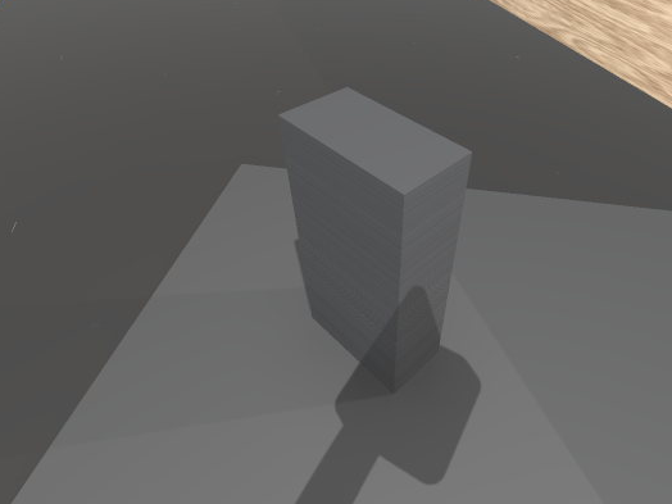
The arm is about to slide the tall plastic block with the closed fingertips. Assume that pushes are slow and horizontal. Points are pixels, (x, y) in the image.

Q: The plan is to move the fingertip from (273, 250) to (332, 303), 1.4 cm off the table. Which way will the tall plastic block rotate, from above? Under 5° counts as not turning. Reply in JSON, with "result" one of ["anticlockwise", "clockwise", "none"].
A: {"result": "anticlockwise"}
